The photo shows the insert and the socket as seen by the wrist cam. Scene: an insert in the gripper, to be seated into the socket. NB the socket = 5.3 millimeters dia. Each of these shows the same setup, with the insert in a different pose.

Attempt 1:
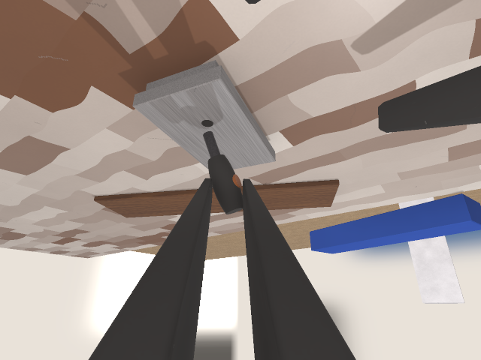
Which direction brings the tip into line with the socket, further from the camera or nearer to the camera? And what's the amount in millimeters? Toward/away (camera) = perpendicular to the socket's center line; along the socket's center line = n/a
3 mm nearer
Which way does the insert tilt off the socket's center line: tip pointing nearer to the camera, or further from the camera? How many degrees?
5° nearer
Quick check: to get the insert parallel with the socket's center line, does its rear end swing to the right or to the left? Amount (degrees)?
20° left
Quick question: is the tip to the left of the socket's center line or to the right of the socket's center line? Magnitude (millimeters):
0 mm
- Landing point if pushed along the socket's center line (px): x=208, y=127

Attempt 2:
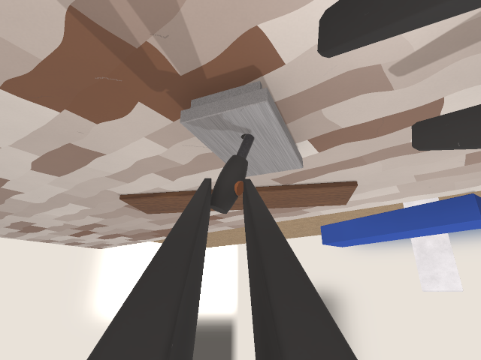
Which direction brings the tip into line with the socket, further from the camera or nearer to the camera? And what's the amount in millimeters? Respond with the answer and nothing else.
4 mm further
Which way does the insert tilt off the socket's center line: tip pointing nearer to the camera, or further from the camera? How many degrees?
1° further
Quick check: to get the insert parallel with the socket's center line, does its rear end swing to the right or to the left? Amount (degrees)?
21° right
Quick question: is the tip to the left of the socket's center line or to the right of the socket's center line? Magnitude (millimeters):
2 mm right
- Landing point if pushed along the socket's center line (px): x=249, y=132

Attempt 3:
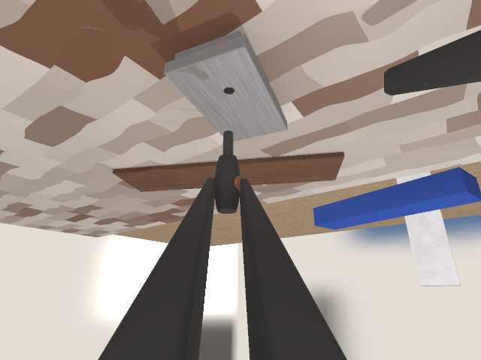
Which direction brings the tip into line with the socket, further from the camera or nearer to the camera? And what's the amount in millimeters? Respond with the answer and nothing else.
0 mm
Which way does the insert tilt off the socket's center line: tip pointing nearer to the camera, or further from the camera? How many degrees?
0°
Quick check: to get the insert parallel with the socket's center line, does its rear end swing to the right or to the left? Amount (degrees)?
0°
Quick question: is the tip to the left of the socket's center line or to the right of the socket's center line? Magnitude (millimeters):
0 mm
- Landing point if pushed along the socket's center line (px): x=229, y=90

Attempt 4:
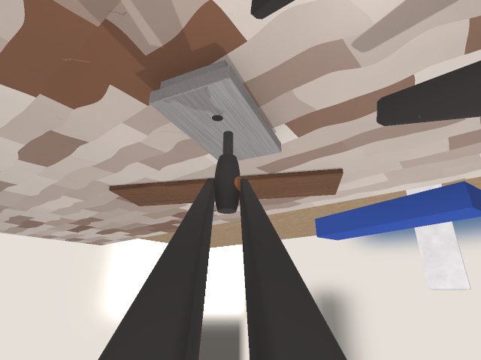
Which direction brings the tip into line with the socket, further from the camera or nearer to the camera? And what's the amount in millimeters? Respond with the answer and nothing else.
1 mm further
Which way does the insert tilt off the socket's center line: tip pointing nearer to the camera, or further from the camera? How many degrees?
1° further
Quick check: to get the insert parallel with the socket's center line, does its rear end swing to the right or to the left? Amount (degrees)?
0°
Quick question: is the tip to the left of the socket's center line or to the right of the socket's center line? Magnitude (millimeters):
5 mm right
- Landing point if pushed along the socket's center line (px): x=228, y=117

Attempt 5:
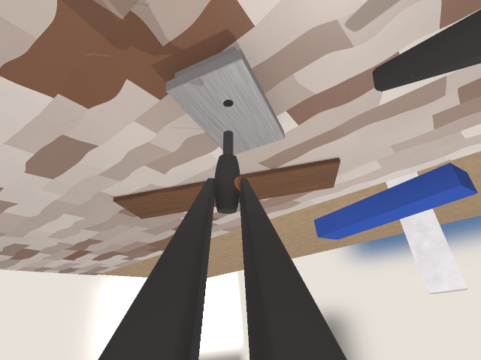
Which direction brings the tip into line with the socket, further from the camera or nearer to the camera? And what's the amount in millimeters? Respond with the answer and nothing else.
6 mm further
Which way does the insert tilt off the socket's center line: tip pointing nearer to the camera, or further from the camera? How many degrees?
5° nearer
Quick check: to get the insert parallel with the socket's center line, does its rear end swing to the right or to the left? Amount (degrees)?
6° right
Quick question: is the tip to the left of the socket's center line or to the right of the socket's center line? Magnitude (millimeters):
1 mm left
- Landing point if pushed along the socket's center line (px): x=224, y=95

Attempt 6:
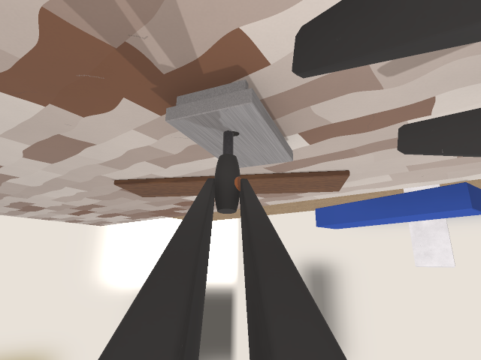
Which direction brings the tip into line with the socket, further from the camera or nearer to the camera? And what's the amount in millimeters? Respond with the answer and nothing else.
2 mm further
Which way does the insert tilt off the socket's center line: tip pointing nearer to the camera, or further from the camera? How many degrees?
5° further
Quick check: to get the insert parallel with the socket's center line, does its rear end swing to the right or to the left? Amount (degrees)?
0°
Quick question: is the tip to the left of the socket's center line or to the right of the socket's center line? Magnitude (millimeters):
2 mm left
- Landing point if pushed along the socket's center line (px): x=228, y=131

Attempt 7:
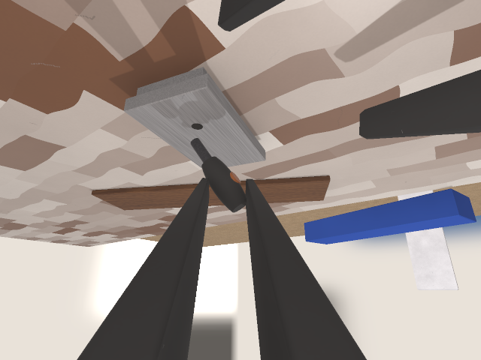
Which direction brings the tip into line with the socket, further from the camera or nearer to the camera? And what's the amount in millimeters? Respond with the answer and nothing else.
2 mm nearer
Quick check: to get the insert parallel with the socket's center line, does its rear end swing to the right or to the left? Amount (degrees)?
33° left
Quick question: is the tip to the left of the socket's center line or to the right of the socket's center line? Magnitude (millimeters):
1 mm left
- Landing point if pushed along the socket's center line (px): x=195, y=128

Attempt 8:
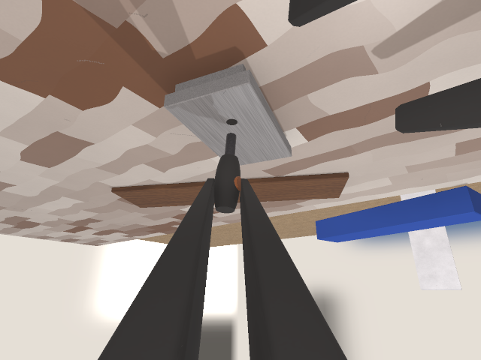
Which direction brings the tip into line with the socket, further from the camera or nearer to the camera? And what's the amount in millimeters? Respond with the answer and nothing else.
2 mm nearer
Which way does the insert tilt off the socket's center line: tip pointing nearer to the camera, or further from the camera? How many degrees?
5° further
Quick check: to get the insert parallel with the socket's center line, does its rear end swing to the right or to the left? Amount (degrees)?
3° right
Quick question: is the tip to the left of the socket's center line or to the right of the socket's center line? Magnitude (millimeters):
0 mm
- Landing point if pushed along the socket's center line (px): x=231, y=124
